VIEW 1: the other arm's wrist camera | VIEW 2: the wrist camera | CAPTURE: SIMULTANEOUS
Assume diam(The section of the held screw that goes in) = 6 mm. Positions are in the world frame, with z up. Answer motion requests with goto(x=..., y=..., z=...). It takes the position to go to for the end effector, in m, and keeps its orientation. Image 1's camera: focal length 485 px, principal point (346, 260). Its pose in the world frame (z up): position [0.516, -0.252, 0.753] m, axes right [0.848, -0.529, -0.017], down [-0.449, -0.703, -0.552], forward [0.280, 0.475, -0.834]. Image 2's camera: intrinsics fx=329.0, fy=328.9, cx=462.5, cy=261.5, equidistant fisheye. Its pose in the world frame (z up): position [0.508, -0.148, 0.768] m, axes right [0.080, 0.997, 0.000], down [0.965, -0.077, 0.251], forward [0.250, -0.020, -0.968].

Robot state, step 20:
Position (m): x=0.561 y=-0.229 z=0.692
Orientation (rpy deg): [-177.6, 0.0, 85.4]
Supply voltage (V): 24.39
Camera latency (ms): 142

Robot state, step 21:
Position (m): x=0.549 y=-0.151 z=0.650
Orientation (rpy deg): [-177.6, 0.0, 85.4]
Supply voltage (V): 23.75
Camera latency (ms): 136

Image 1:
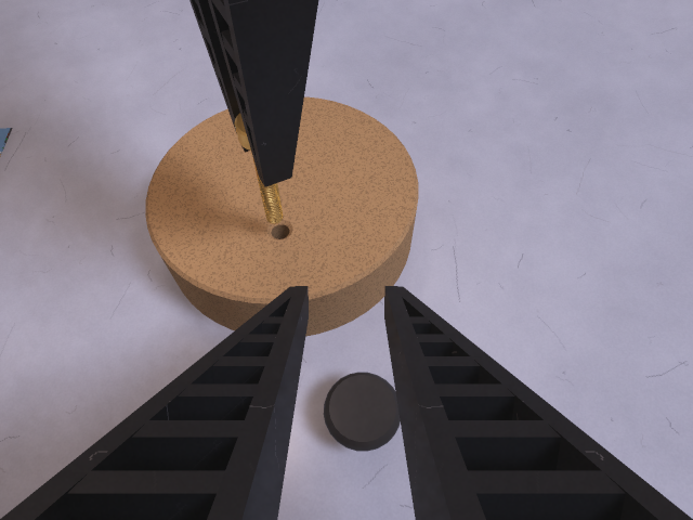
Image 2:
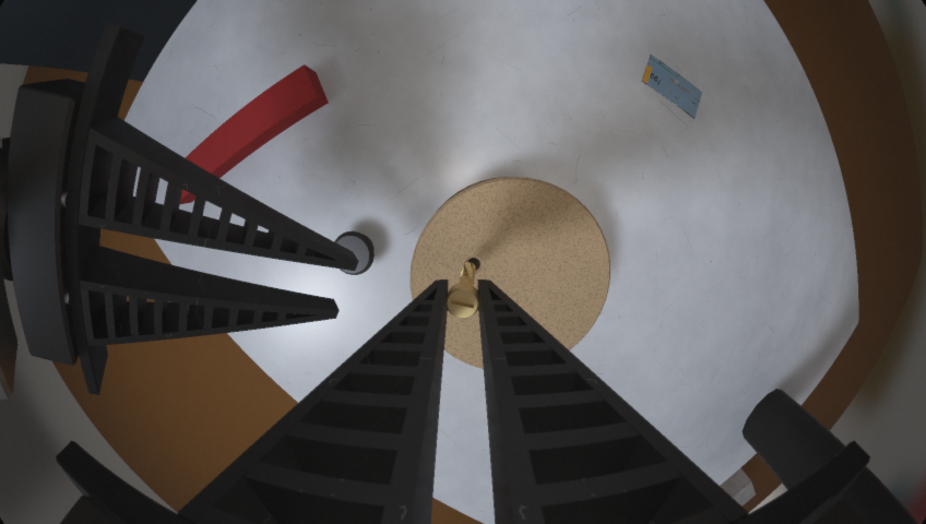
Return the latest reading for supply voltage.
23.75 V

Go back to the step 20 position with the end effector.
goto(x=0.561, y=-0.229, z=0.692)

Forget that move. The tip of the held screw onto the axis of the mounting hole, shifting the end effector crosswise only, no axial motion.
goto(x=0.551, y=-0.149, z=0.650)
